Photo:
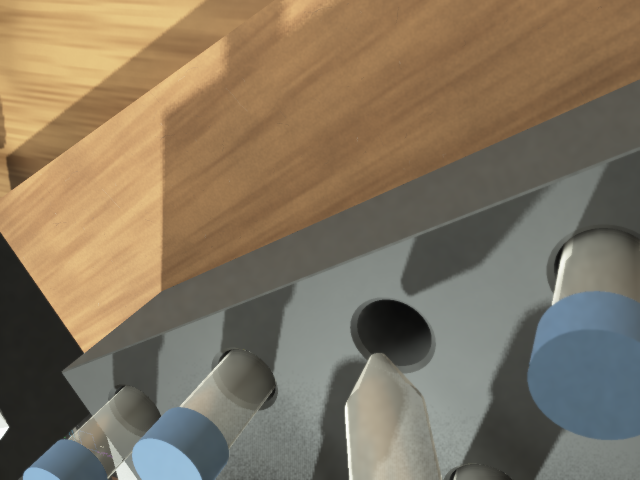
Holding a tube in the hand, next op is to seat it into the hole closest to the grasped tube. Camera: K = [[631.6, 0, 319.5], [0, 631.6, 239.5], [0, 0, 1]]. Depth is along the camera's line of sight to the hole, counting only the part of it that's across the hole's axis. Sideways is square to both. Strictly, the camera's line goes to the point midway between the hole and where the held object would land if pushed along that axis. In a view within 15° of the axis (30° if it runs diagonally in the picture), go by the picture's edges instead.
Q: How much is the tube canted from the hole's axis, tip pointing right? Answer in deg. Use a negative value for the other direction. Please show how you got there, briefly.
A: Tip at (378, 359)
20 mm back along its center line: (390, 444)
If it were straight, that would be at (338, 430)
The difference has a component of 52.2 px right
At about 6.33 px/mm, that's 52.2 / 6.33 = 8.2 mm
Its rear end leans asin(8.2 / 20) = 24° that way, so its tip points left
=> -24
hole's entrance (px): (391, 336)
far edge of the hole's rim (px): (377, 362)
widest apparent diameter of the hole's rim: 79 px
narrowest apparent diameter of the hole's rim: 61 px
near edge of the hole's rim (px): (407, 308)
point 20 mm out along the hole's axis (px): (357, 398)
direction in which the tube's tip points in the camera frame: [-0.02, -0.52, 0.85]
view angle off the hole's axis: 38°
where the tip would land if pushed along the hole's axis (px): (392, 335)
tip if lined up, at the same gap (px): (378, 361)
